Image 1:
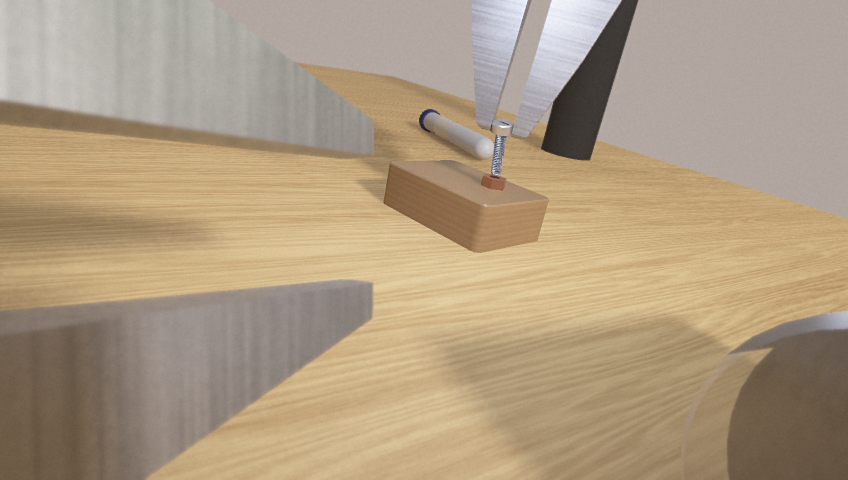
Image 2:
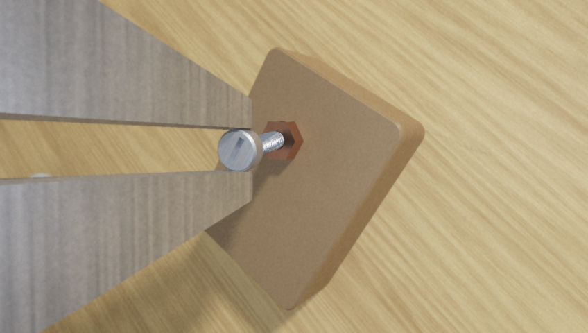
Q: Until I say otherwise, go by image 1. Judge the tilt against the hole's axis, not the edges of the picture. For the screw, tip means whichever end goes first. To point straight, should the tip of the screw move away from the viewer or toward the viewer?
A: toward
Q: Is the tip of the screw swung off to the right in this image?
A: Yes.
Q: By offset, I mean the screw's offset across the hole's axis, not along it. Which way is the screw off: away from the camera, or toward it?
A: toward
